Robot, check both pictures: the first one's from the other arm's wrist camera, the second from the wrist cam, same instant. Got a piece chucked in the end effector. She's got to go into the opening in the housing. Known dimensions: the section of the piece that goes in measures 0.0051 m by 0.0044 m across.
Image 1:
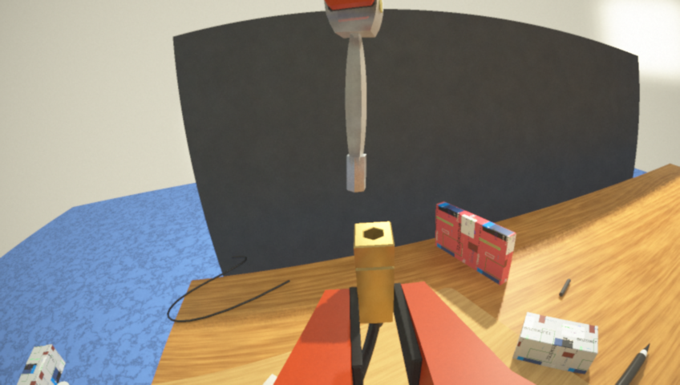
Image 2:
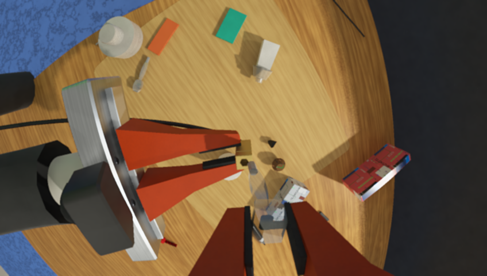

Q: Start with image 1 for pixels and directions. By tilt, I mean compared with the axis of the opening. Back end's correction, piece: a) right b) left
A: b
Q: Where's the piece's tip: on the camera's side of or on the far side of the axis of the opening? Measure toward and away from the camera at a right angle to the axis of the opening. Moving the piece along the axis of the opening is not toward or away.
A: Far side
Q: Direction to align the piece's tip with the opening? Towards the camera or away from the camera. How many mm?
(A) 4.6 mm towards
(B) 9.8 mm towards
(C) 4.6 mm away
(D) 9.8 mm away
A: A
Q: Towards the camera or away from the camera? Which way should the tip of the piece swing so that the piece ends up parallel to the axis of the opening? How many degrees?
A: 6 deg away
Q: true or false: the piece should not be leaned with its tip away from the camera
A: false
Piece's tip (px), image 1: [356, 189]
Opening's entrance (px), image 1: [373, 233]
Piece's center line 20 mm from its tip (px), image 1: [356, 111]
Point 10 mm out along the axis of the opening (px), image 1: [371, 199]
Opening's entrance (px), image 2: [244, 162]
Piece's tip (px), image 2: [251, 164]
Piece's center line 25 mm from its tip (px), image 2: [258, 188]
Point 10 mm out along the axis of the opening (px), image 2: [244, 169]
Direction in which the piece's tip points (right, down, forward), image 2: [-0.12, -0.36, 0.92]
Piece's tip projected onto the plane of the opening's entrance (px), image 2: [250, 156]
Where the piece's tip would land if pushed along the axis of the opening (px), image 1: [359, 224]
